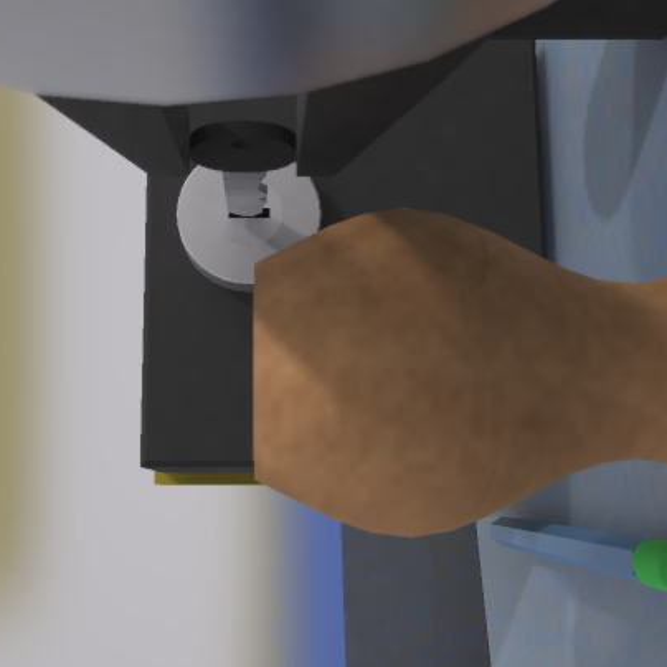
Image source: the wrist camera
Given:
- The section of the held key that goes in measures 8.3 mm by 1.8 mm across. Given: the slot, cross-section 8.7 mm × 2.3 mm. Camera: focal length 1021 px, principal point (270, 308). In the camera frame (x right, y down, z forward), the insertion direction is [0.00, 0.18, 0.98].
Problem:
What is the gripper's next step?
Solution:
It's lined up and straight, so slide it straight in.
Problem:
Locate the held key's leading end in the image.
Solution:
(248, 211)
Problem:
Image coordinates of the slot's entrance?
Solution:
(248, 212)
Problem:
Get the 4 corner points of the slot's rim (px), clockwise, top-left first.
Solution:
(228, 207), (269, 207), (269, 217), (228, 217)
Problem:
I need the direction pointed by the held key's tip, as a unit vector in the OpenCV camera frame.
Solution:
[0.00, 0.18, 0.98]
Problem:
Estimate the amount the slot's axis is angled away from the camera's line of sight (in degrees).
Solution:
16
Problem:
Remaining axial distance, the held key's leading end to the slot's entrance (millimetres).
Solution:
1 mm
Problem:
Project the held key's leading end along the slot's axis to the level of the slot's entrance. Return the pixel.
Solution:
(248, 213)
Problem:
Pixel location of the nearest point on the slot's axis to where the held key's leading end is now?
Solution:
(248, 210)
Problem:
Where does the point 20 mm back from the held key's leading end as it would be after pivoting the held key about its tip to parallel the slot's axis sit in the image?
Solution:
(246, 182)
